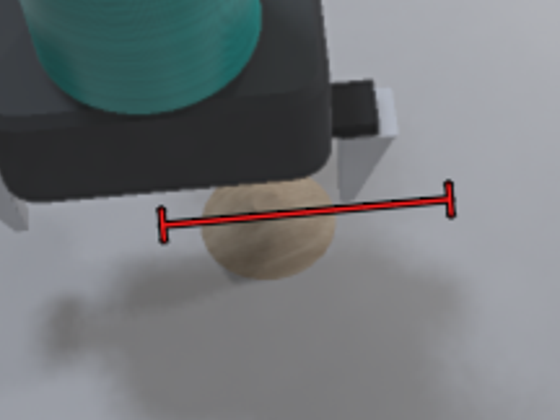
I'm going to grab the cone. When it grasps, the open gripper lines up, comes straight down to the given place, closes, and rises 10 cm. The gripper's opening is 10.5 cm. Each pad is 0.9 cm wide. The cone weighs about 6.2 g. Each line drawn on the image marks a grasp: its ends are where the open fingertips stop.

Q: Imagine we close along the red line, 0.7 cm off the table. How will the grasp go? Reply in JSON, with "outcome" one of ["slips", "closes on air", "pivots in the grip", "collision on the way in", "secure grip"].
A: {"outcome": "slips"}
